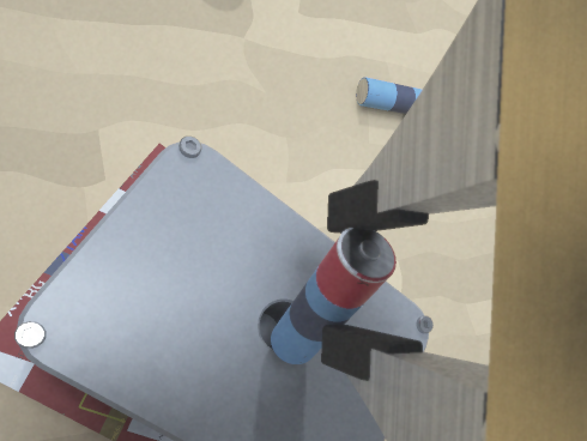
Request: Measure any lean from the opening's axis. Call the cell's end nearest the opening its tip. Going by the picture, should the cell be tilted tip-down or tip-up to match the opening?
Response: tip-up
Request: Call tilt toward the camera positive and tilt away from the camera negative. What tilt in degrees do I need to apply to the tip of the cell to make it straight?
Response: -4°
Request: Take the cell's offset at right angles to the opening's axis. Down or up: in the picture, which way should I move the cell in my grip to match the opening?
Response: up
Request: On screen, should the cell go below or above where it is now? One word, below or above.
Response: above
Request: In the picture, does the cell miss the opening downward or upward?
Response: It misses downward in the picture.
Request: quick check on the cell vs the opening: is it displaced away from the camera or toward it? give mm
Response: toward the camera, 1.1 mm
